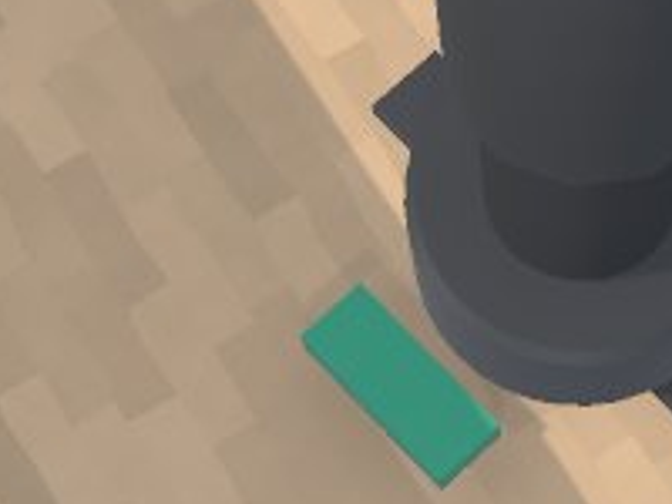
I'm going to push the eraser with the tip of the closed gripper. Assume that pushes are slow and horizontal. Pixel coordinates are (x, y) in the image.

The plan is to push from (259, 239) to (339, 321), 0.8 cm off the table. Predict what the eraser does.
It slides along with almost no turn.
